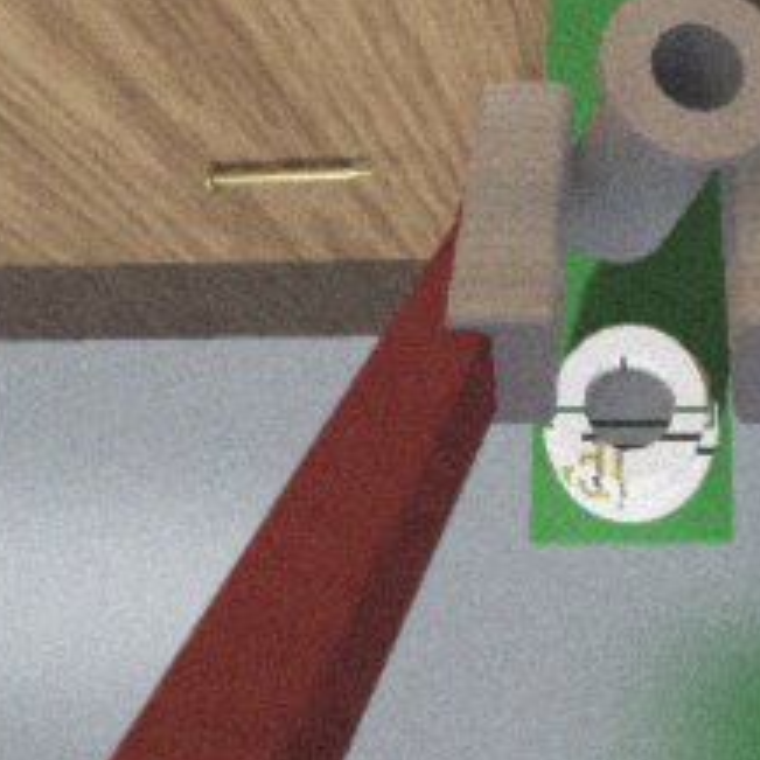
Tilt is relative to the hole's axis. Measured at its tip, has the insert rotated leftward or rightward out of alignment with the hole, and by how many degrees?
Leftward, 14.0°

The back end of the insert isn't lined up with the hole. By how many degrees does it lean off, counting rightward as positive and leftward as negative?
+14.0°

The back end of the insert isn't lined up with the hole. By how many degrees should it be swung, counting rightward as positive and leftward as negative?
-14.0°

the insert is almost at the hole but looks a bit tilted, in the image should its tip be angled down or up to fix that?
its tip should be angled up.

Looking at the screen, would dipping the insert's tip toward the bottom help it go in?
No

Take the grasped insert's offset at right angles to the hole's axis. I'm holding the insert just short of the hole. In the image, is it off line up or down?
up

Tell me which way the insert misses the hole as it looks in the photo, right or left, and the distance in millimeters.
Left, 1 millimeter

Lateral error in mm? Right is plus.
-1 mm

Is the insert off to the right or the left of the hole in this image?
The left
